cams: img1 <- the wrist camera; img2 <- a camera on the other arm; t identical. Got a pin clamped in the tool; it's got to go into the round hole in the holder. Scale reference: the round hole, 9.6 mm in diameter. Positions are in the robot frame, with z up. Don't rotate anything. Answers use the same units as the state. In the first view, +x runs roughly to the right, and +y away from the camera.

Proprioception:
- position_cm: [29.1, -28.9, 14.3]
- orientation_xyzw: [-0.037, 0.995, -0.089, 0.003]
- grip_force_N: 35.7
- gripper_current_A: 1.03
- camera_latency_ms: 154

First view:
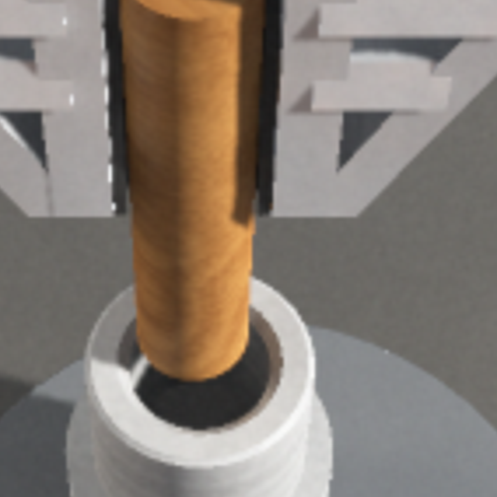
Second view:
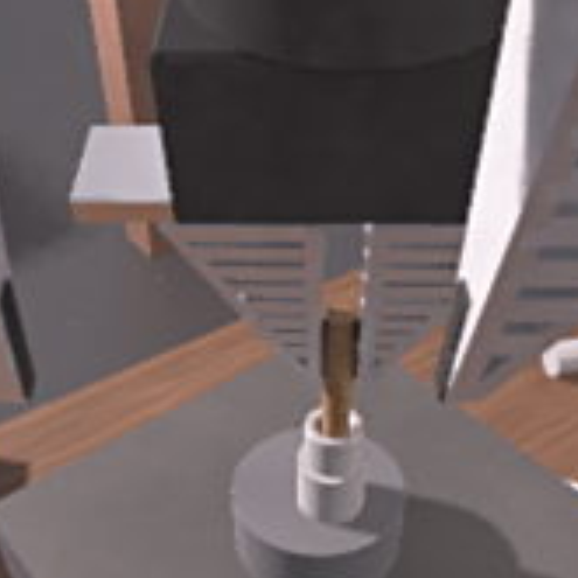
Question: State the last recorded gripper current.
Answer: 1.03 A
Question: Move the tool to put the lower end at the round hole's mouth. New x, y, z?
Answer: [29.2, -29.1, 14.3]
